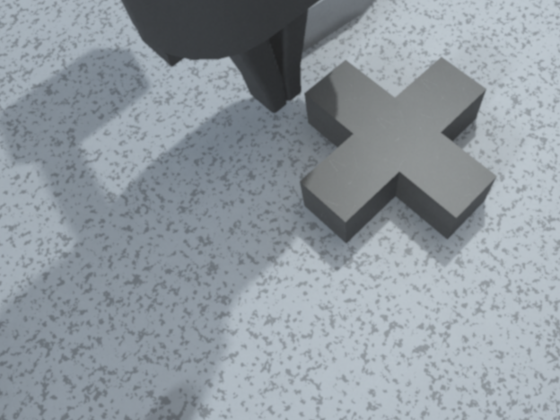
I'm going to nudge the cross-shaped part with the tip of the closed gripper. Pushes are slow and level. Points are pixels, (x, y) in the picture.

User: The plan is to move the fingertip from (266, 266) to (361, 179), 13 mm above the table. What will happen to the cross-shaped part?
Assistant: It slides along with almost no turn.
